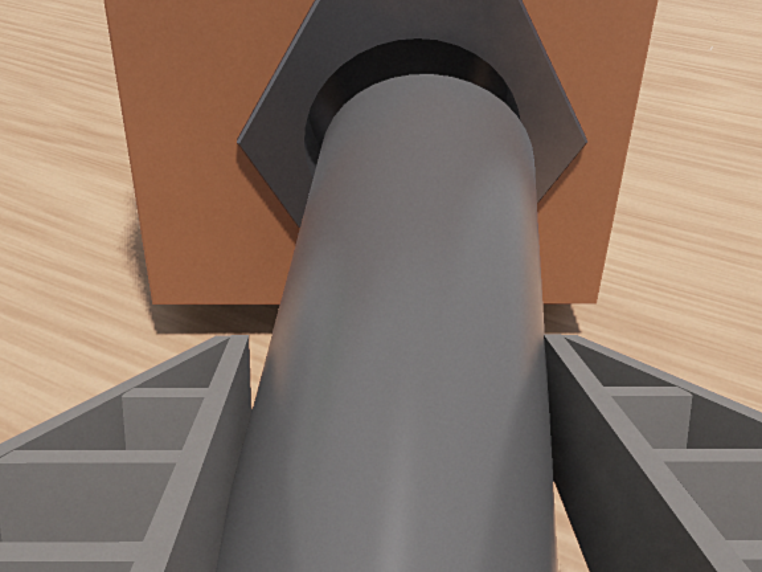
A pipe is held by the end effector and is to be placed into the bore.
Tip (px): [425, 169]
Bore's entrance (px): [412, 143]
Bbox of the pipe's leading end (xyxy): [321, 74, 534, 249]
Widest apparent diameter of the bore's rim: 217 px
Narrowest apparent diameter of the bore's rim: 193 px
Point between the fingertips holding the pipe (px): [395, 387]
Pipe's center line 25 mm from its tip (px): [413, 289]
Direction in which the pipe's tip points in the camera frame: [0.13, -0.66, 0.74]
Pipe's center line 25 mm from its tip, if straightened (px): [441, 271]
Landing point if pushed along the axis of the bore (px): [422, 150]
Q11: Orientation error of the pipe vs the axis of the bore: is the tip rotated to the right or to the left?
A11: Right
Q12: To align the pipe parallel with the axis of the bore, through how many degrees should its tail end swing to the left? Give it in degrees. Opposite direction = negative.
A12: -8
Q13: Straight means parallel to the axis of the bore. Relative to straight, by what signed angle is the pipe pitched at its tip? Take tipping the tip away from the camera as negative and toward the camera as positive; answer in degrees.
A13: +6°
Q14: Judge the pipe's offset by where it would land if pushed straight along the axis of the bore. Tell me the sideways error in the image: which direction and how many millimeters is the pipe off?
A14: Right, 1.3 mm
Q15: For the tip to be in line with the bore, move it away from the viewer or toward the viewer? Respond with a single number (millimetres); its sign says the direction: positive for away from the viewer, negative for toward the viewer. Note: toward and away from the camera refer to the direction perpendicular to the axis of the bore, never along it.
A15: -1.4
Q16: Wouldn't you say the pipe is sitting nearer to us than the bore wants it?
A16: No
